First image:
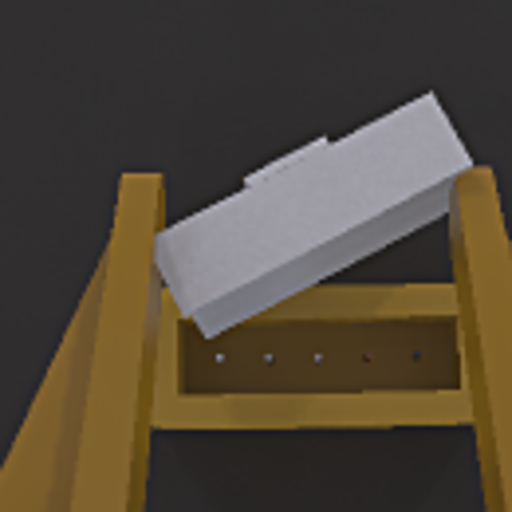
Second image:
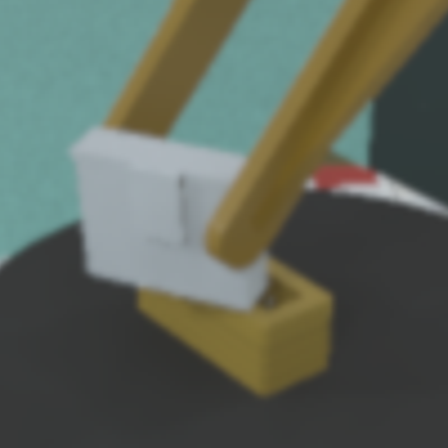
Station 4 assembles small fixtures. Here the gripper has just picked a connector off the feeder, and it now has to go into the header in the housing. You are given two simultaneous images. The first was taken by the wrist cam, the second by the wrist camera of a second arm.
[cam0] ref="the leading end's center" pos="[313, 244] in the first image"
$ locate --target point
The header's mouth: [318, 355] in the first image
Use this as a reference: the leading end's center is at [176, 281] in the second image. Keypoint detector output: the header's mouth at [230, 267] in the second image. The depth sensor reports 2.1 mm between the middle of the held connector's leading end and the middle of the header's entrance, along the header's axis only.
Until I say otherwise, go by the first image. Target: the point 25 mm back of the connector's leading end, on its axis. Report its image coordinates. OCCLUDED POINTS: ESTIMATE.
[309, 204]
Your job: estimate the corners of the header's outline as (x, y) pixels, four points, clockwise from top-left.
[177, 319], [458, 314], [461, 390], [178, 394]
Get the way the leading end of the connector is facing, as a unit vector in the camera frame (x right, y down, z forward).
[-0.02, 0.39, 0.92]
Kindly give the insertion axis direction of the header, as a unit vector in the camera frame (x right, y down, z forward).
[-0.04, 0.34, 0.94]
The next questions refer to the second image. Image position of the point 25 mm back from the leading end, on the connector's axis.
[168, 159]
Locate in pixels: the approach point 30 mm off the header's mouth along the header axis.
[230, 119]
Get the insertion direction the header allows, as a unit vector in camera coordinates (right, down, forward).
[0.00, 0.76, 0.66]
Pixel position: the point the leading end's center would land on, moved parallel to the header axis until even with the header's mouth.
[177, 290]
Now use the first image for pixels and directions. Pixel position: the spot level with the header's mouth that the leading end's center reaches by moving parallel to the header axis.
[313, 247]
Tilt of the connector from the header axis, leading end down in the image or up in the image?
Down
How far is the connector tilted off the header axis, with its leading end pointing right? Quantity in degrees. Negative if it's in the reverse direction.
+1
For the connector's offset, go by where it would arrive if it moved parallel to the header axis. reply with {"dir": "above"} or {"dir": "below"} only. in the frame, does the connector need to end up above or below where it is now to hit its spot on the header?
{"dir": "below"}
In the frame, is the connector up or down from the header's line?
It's up from the line in the frame.
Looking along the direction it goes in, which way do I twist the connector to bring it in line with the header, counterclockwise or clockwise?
Twist it 27° clockwise.
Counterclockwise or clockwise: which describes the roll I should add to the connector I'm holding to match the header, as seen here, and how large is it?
Clockwise, 27°.
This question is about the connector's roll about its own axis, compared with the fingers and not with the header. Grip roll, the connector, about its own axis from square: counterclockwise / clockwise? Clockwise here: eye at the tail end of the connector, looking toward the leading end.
Counterclockwise
